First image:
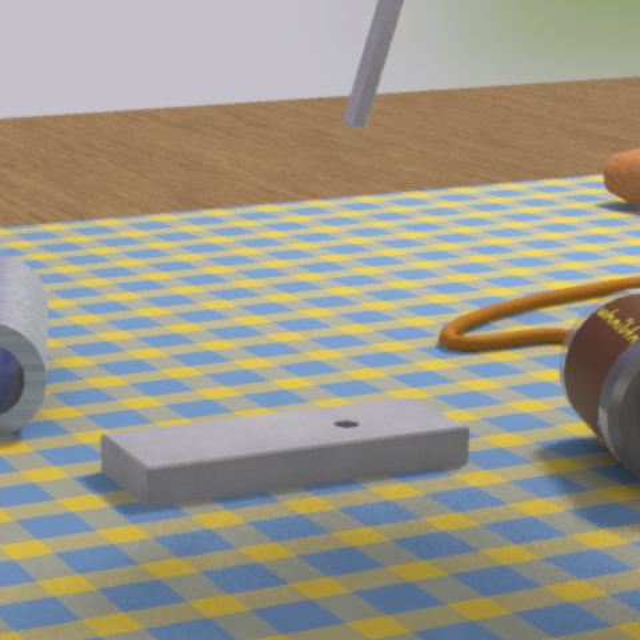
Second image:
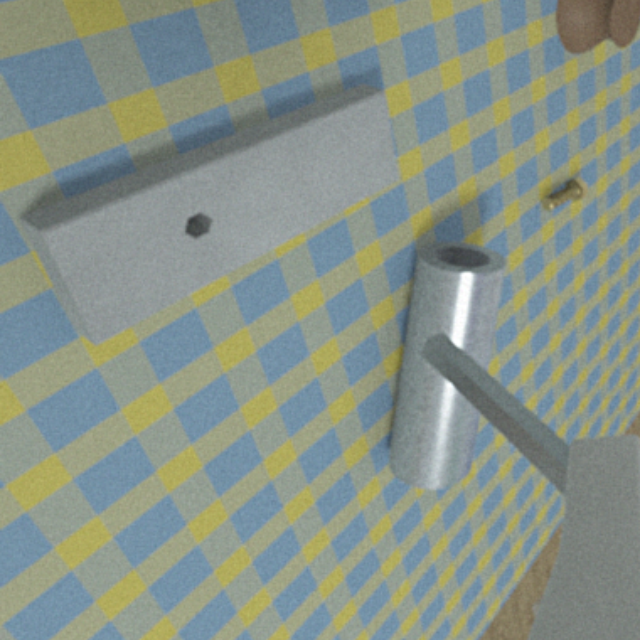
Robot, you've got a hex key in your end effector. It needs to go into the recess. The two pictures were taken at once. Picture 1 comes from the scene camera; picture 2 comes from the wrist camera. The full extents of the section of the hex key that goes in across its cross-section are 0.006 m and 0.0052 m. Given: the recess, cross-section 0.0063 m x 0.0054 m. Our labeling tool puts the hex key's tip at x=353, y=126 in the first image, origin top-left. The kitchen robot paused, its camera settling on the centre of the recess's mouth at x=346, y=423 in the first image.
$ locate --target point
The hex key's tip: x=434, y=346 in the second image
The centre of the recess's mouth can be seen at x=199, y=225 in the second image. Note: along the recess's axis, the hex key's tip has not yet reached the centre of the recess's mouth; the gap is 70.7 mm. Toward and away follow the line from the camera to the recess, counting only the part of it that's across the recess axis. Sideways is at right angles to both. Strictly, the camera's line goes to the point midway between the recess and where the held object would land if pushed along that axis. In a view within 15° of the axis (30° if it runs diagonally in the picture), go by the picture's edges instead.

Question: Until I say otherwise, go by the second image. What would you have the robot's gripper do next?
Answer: Tilt the hex key's back end 11° toward the top of the picture and 12° to the far side, pivoting on its tip. Roll it 7° counterclockwise, as seen from its back end. Then guide it straight in.
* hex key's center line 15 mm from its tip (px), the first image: x=372, y=62
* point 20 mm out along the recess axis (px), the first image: x=348, y=342
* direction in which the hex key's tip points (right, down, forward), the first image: [-0.26, 0.94, 0.21]
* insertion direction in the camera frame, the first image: [0.00, 0.96, 0.27]
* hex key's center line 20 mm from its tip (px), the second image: x=501, y=409
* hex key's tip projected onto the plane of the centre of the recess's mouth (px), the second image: x=199, y=226
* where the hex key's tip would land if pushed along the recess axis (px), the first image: x=346, y=423
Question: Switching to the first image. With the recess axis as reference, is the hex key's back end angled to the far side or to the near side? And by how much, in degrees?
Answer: 5° to the far side
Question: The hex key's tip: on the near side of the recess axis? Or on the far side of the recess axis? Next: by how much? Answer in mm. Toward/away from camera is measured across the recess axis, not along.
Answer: 0.1 mm to the far side
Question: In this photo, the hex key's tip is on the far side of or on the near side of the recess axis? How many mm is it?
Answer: 0.1 mm to the far side
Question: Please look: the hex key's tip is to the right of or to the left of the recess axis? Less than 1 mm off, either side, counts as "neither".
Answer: neither
